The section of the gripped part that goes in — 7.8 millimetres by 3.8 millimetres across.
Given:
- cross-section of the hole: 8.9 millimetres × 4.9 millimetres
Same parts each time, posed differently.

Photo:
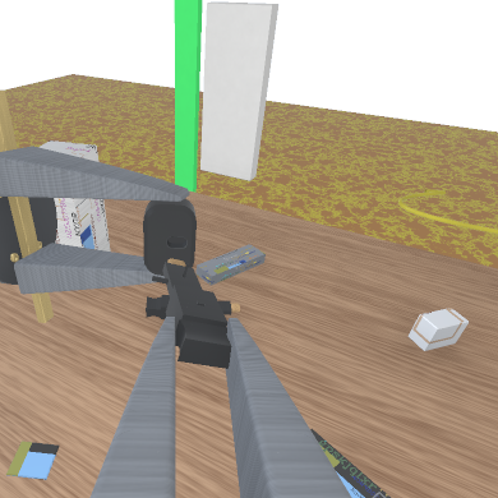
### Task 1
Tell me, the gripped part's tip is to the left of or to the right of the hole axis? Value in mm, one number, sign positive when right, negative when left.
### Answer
-1

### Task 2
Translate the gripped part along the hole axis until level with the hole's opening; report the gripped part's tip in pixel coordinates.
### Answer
(175, 252)

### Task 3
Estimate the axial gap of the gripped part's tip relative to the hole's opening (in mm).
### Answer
13

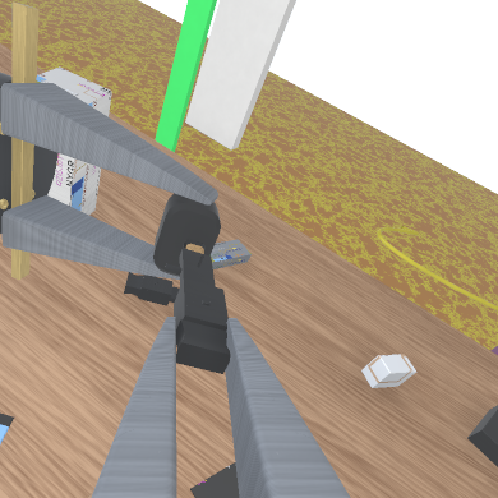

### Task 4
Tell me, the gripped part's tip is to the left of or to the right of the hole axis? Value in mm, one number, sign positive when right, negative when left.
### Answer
0

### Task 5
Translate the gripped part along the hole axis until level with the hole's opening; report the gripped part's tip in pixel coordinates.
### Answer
(194, 245)

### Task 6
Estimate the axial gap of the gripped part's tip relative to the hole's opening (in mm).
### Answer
3

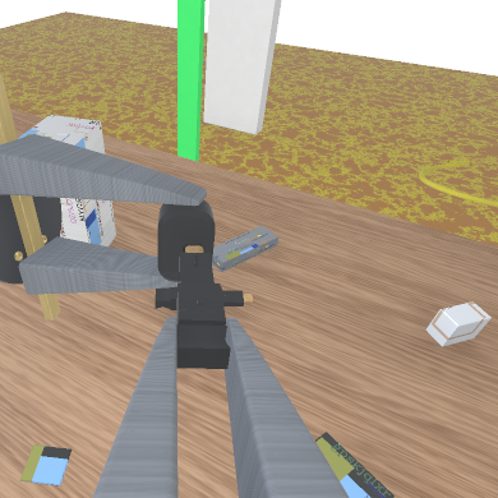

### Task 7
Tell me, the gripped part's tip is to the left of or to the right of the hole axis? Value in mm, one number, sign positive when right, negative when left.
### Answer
0

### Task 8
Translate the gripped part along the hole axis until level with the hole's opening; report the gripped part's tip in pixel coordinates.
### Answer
(194, 249)

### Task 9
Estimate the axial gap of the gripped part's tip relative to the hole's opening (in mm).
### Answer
0

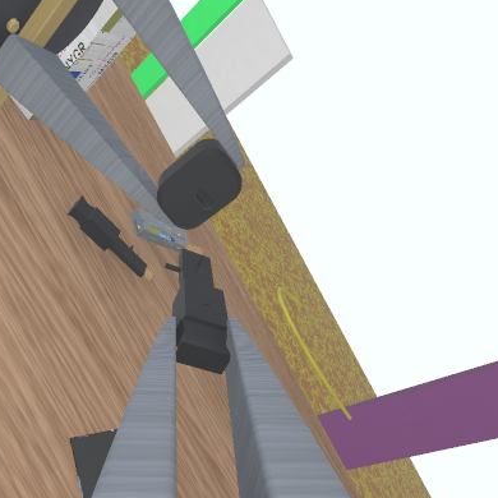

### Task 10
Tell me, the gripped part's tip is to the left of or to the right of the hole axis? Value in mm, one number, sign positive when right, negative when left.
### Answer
-7

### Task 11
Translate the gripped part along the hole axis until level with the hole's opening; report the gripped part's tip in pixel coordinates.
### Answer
(193, 242)

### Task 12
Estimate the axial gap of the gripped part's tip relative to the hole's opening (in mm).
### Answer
7

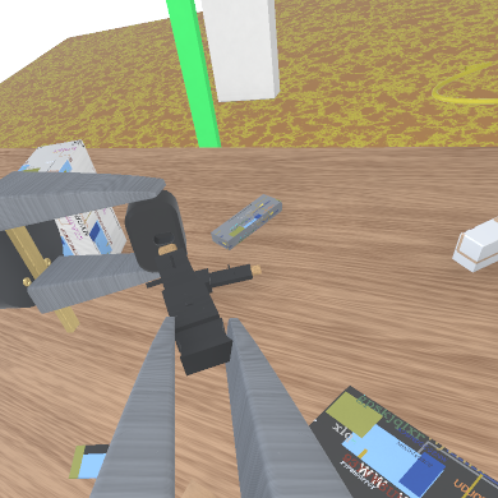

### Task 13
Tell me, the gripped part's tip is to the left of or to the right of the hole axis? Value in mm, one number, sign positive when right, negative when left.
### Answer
2

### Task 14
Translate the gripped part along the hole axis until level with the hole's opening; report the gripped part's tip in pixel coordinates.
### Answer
(167, 235)

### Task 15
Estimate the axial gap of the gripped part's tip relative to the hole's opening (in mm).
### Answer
12

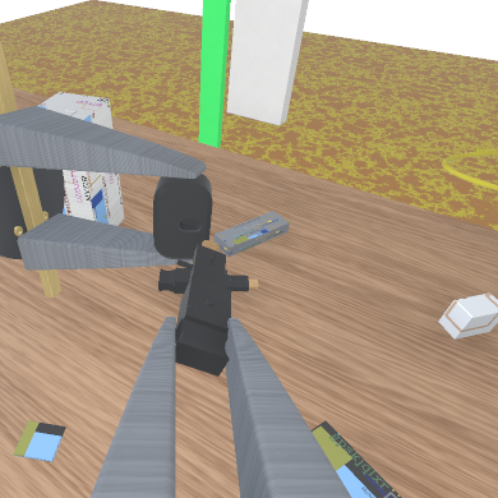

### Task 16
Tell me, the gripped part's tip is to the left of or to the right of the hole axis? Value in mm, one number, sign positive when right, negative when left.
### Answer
9

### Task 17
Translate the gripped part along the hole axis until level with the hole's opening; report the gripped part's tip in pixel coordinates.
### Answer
(210, 243)

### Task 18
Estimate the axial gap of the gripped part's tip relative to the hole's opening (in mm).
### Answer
2

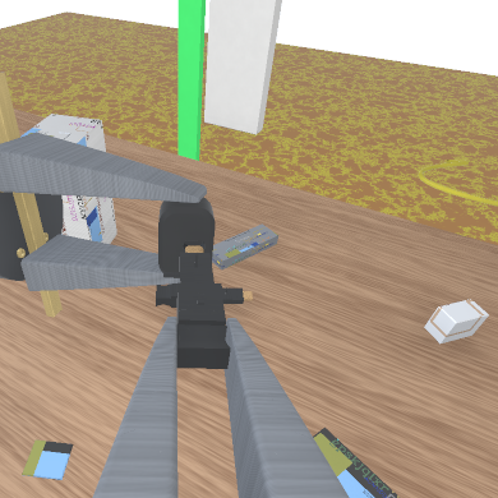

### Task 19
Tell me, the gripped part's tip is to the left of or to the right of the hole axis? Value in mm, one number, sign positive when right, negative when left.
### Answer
0

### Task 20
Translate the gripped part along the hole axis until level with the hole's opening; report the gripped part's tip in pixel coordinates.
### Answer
(193, 246)

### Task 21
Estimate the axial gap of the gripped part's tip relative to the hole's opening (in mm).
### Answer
3

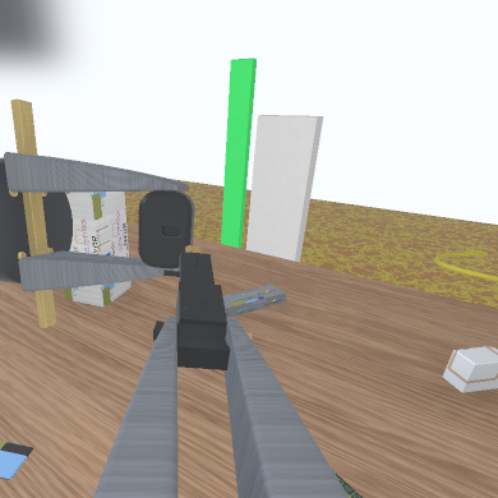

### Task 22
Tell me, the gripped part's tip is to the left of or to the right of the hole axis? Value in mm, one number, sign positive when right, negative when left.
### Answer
11

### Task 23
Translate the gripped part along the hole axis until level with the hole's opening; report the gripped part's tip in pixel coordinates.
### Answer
(196, 246)

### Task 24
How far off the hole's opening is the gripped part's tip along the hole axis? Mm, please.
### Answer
Hard to tell from nearly end-on: roughly 6 to 25 mm. A look from the side would settle it.
